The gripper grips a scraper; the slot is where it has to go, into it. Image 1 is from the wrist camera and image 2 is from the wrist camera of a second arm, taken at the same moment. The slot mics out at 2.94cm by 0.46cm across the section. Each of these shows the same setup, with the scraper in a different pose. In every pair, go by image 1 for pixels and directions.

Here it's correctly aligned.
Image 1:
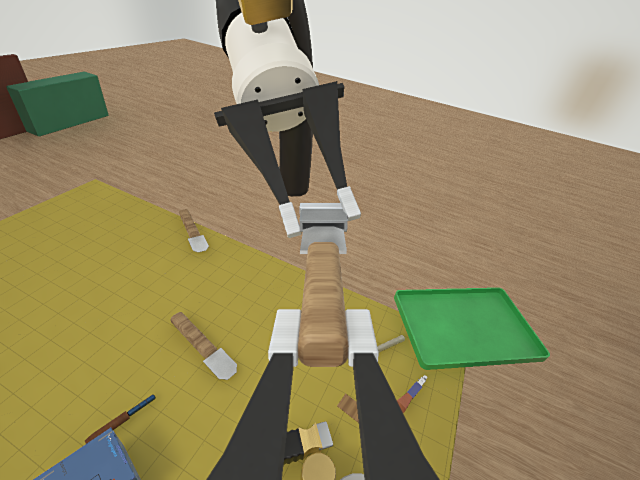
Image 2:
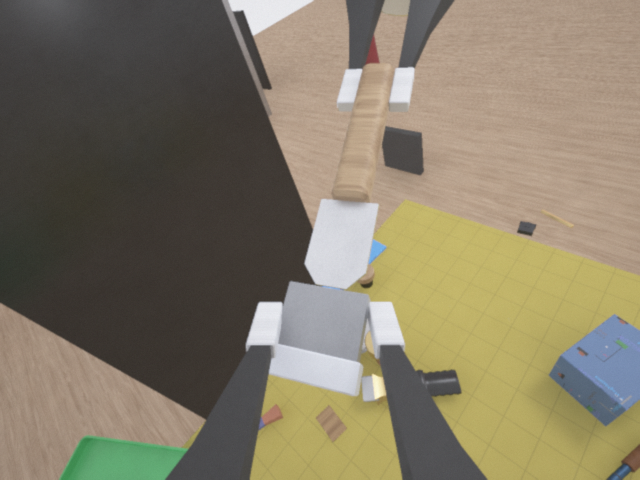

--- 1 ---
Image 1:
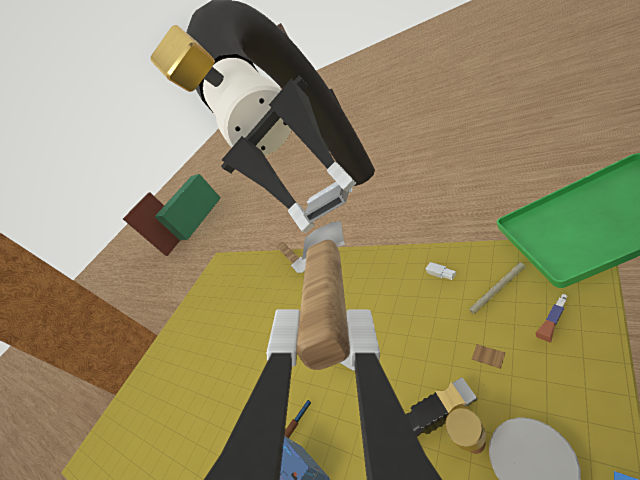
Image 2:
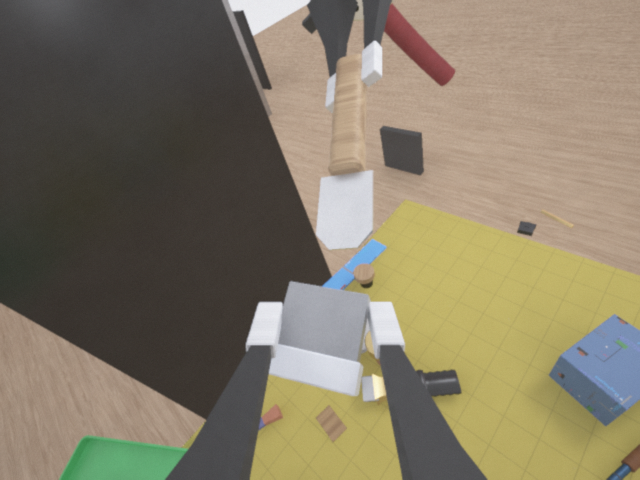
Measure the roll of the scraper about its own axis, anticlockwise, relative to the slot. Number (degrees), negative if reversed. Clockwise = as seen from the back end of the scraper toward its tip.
-7

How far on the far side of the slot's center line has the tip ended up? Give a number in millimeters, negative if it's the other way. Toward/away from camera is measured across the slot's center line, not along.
+3.6

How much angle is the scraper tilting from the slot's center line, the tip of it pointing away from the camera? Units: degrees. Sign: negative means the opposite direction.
+7

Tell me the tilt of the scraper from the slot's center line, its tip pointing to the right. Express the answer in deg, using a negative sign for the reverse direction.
-7

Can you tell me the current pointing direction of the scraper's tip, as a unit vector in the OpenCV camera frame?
[0.01, -0.39, 0.92]

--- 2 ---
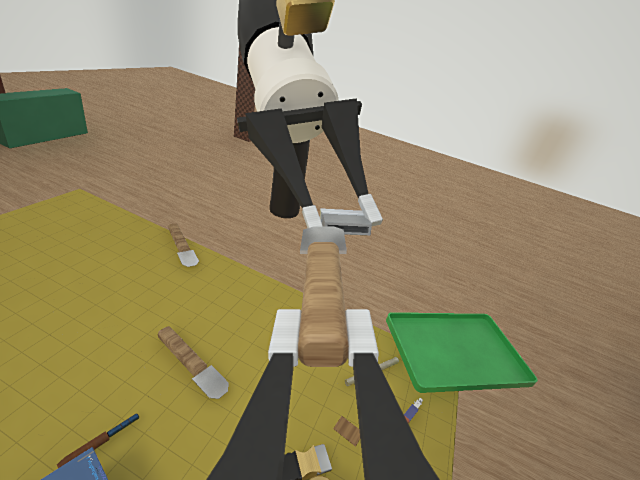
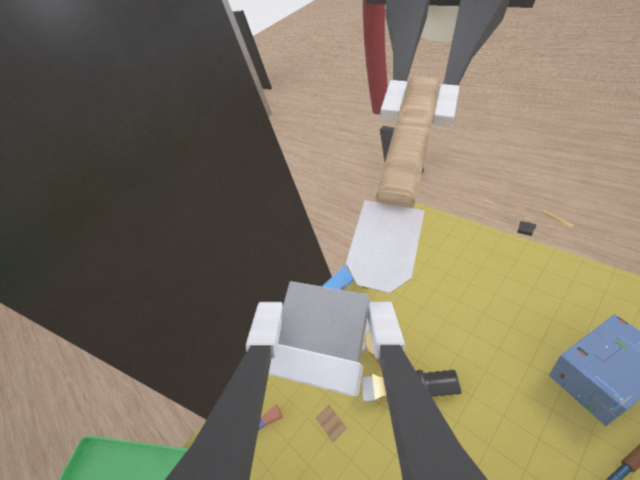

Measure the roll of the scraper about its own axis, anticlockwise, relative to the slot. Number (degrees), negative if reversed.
+4

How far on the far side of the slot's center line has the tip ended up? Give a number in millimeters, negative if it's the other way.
-8.2

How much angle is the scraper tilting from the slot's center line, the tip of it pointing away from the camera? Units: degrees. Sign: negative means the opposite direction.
-4

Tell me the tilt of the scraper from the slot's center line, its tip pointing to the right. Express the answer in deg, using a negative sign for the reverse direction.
+5

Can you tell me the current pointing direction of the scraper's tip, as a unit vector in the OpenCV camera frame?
[0.01, -0.39, 0.92]
